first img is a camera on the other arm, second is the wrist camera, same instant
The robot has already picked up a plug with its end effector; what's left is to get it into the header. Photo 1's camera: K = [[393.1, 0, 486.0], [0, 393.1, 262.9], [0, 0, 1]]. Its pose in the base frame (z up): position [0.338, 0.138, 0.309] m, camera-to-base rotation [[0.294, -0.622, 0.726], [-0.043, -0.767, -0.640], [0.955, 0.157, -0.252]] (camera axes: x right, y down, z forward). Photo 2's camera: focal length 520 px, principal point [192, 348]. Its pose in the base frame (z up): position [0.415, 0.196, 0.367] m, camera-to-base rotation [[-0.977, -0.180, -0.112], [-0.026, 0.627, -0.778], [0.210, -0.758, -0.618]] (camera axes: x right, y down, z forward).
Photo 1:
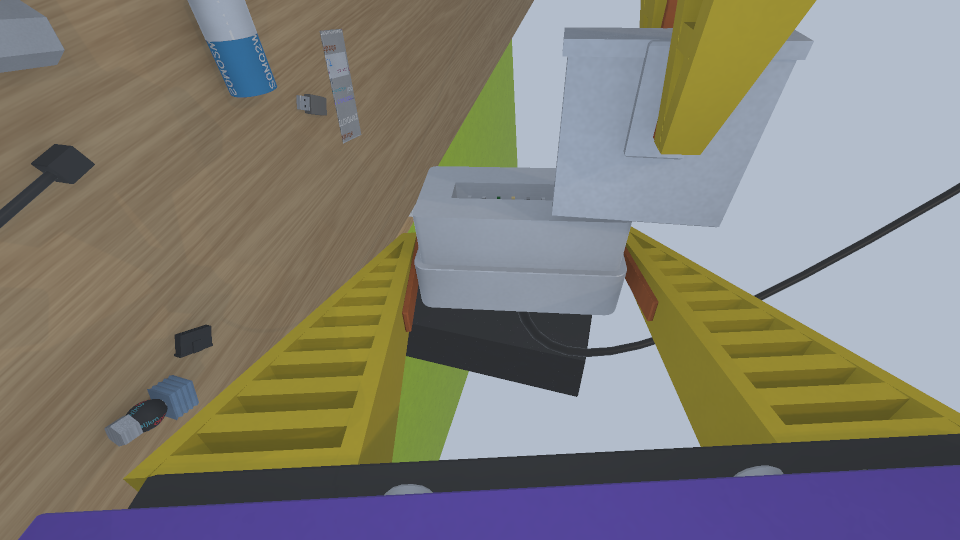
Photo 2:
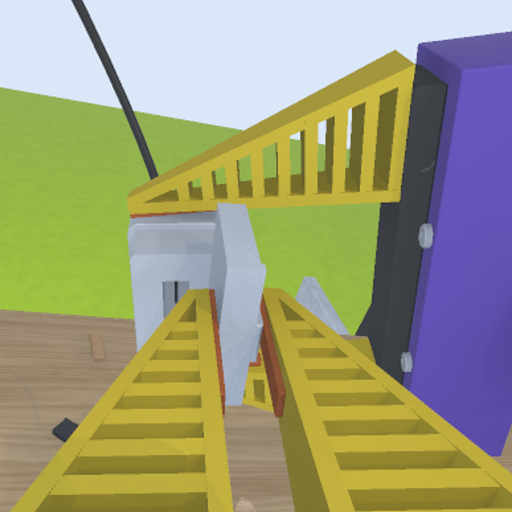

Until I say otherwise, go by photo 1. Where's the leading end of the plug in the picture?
[631, 213]

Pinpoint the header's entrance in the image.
[520, 191]

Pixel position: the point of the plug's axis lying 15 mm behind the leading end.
[653, 129]

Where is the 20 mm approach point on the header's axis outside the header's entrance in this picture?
[524, 88]

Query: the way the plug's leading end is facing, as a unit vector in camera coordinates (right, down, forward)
[0.03, 0.74, 0.68]

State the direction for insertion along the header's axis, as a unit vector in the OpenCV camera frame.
[0.03, 0.74, 0.68]

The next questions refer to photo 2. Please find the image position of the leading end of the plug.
[223, 264]

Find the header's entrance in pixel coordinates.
[176, 331]

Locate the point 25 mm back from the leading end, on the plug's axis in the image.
[233, 335]

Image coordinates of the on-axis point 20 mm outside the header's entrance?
[176, 388]

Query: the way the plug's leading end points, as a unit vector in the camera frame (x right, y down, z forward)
[-0.02, -0.61, 0.79]

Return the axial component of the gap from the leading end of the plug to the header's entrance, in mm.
3 mm

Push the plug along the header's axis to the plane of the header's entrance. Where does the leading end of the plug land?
[222, 258]

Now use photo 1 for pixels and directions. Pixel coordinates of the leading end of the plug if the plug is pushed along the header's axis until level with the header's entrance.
[627, 224]

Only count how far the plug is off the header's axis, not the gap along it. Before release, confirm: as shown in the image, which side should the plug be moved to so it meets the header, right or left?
Left

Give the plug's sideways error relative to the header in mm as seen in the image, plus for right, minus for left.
+20 mm

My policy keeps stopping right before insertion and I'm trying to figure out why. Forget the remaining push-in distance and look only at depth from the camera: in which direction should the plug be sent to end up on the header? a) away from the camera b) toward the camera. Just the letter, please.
a

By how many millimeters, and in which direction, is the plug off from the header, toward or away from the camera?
7 mm toward the camera

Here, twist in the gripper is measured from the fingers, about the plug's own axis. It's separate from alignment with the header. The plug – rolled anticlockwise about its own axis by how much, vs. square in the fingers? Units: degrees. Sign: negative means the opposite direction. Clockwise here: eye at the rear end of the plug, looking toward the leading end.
-4

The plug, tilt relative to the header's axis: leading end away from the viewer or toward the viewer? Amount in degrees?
0°

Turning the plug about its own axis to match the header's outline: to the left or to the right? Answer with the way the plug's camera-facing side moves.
right

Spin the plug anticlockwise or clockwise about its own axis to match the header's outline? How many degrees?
anticlockwise, 4°
